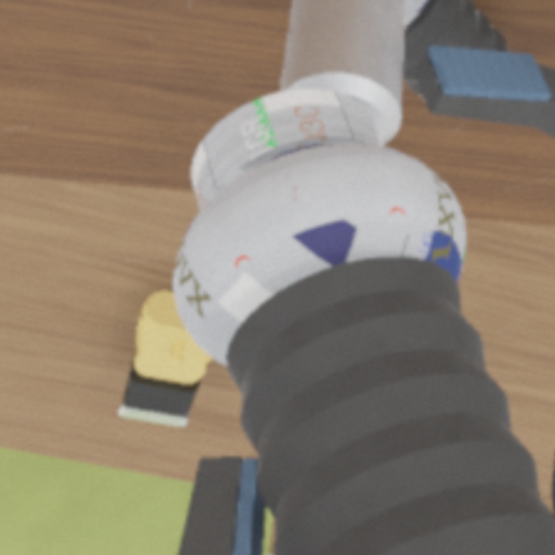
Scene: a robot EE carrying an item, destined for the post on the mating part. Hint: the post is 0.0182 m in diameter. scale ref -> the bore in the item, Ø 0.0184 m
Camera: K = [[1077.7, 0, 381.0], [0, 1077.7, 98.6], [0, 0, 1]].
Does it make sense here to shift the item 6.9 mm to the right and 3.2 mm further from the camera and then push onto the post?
Not yet. Tilt the item's tail end 20.0 deg to the left and 3.5 deg further from the camera, pivoting on its leading end. Then make that move, and push it straight on.
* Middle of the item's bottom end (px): (286, 156)
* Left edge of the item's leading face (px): (191, 171)
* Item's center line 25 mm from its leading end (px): (336, 304)
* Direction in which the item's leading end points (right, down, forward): [-0.31, -0.70, 0.65]
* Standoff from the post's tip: 9.3 mm
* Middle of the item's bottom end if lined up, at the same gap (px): (333, 175)
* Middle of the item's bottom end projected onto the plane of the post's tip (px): (292, 106)
